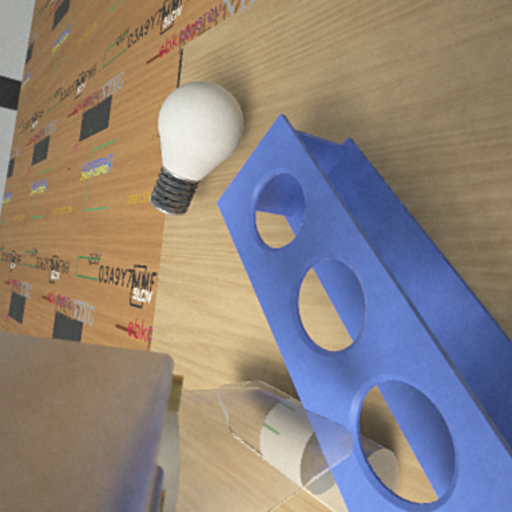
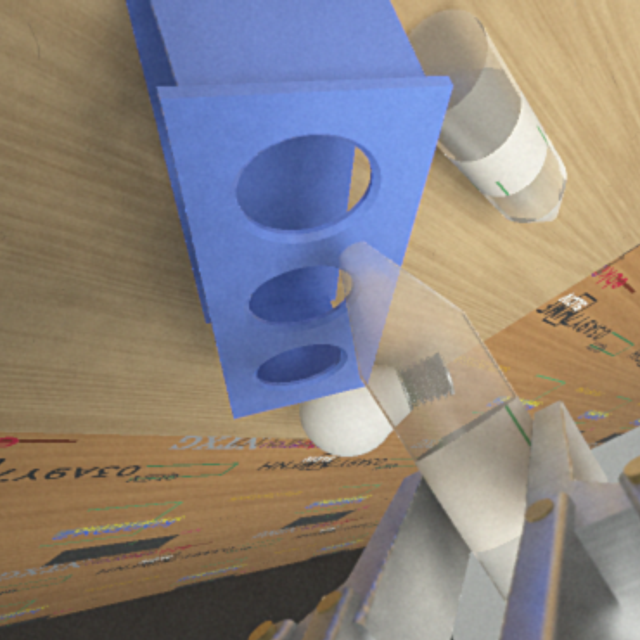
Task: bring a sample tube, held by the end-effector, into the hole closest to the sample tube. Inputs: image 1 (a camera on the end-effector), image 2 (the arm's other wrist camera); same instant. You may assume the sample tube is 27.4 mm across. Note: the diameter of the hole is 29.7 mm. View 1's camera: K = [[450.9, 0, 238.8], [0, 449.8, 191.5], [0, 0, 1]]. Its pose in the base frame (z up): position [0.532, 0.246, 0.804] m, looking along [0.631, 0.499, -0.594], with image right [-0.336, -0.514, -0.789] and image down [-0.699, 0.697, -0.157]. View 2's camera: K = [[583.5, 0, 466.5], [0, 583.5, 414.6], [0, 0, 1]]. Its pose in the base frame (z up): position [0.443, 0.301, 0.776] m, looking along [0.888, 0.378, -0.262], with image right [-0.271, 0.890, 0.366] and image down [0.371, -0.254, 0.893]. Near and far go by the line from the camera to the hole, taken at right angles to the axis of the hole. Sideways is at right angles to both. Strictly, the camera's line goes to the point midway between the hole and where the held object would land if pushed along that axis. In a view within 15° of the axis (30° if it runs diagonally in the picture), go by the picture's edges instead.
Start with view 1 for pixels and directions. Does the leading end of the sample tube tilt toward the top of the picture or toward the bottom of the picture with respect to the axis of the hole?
Down
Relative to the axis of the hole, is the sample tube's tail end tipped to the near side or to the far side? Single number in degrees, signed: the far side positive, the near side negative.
19
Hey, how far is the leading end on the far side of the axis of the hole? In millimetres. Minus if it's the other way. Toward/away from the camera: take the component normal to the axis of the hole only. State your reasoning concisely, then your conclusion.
View 1: leading end at (345, 440), hole at (398, 440)
View 2: leading end at (351, 250), hole at (308, 194)
Let g be the gap along the axis, d the offset away from view 1's camera, and s the offset downward in view 1
s ≈ -3.1 mm
In view 1 it looks 12.9 mm out along the axis: 0.6 g + 0.8 d + 0.01 s = 12.9
In view 2 it looks 4.5 mm across the axis (right is positive): 0.89 d + 0.46 s = 4.5
Solving: g = 12.7 mm, d = 6.7 mm
Answer: 6.7
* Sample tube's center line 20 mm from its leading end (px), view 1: (275, 445)
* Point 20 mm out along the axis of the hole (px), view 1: (350, 454)
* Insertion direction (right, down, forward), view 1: [0.79, 0.16, 0.59]
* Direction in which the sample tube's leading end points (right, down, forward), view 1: [0.95, 0.09, 0.29]
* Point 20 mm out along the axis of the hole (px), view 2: (337, 270)
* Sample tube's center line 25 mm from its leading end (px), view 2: (412, 346)
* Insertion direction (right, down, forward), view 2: [-0.37, -0.89, 0.26]
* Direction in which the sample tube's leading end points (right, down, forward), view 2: [-0.54, -0.84, -0.04]
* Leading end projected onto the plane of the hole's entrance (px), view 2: (334, 204)
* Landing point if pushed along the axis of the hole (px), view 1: (375, 432)
